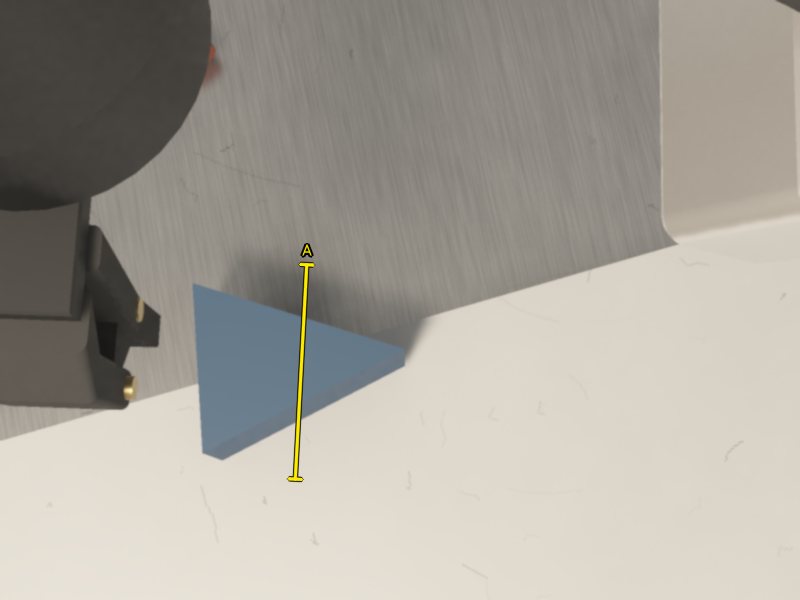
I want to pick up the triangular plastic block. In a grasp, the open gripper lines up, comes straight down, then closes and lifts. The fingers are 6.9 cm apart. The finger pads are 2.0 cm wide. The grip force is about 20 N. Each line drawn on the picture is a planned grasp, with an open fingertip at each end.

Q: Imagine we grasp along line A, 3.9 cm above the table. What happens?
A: It's held firmly, and lifts cleanly.

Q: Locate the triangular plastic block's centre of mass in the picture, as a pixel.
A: [273, 369]
